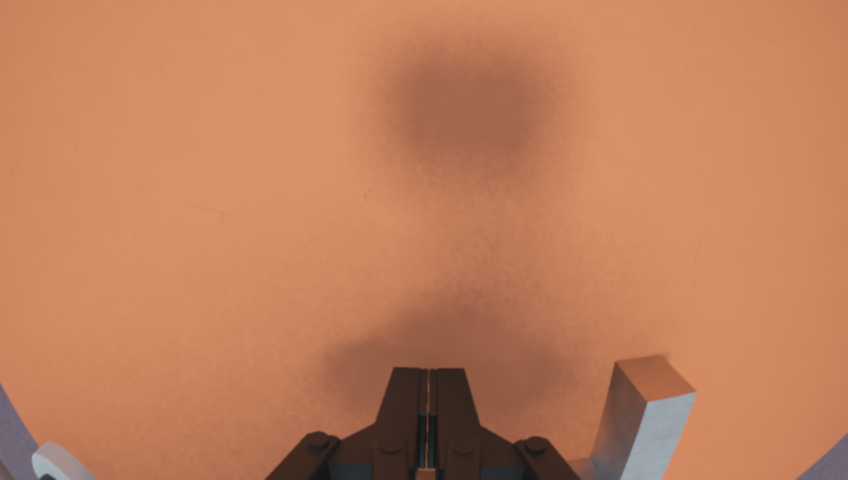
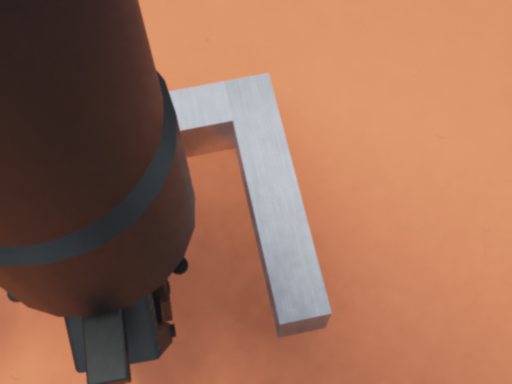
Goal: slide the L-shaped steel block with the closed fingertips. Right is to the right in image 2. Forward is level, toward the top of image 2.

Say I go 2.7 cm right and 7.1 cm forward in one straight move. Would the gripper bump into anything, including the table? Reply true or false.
true
